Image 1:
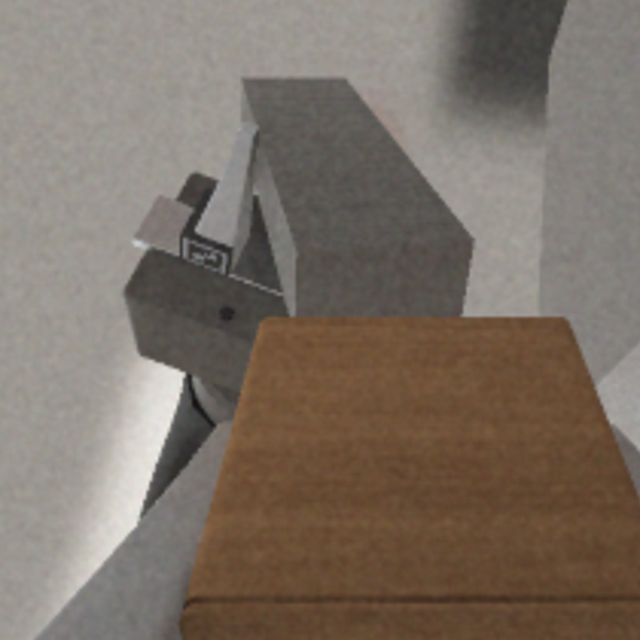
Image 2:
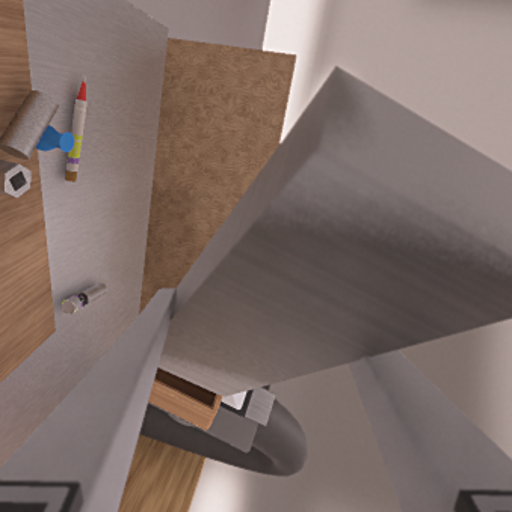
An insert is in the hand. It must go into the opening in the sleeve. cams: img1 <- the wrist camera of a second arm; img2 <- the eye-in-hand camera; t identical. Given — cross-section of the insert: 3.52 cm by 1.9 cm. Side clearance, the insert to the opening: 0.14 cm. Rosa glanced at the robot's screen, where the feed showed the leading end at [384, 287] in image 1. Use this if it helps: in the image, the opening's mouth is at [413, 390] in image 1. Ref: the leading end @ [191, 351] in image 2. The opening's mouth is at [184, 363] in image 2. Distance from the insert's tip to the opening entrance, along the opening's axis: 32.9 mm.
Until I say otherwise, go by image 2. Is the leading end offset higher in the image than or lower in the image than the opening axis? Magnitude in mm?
Lower, 5 mm
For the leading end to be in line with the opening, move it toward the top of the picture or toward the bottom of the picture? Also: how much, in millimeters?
Up, 5 mm
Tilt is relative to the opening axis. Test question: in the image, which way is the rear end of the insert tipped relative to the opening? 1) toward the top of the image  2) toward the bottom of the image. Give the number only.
2
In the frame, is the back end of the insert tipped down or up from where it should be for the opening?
down
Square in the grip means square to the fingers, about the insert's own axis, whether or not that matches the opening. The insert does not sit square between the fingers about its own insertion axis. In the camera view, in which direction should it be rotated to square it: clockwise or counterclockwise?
Counterclockwise
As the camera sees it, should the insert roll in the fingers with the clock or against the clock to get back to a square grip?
against the clock
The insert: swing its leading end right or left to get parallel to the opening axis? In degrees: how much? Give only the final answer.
Right, 15 deg
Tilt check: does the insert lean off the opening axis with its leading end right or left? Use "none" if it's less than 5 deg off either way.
Left
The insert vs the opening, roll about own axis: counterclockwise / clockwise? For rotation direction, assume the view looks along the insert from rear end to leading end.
Counterclockwise
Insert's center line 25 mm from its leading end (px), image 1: [355, 228]
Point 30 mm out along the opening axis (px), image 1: [407, 279]
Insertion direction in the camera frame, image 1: [0.00, 0.48, -0.88]
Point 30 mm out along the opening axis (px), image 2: [185, 340]
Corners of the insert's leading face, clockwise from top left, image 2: [160, 309], [238, 346], [224, 397], [137, 358]
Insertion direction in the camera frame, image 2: [-0.14, 0.67, 0.73]
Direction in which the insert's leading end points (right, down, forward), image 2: [-0.38, 0.55, 0.74]
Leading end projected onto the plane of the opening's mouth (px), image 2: [188, 375]
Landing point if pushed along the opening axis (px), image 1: [384, 408]
